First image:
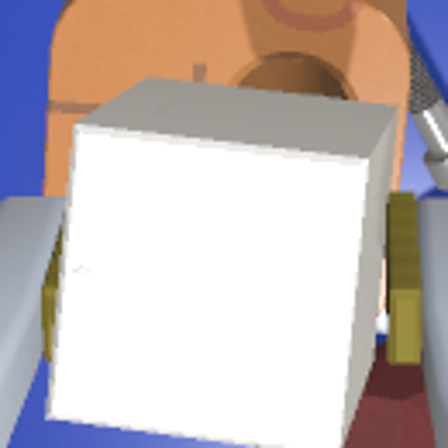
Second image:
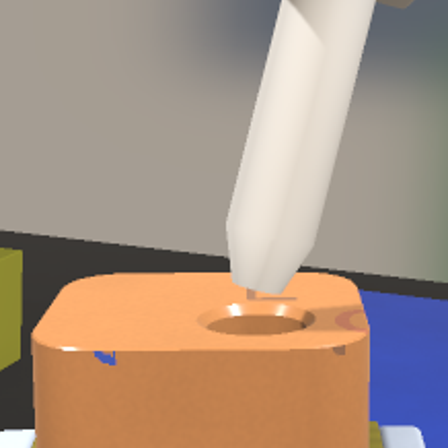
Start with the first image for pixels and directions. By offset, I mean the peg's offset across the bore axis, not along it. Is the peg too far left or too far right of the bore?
right
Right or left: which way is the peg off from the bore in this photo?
It's off to the right.
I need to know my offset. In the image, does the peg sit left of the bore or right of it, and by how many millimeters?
Right of it, 3.0 mm
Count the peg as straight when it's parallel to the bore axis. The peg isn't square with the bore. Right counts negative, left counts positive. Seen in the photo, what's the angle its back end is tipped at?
7°
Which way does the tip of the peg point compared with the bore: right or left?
Right
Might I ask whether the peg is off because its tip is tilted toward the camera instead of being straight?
No
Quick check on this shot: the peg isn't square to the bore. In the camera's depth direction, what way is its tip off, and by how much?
Away from the camera, 15°
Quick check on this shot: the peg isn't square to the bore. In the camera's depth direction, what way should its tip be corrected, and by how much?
Toward the camera, 15°
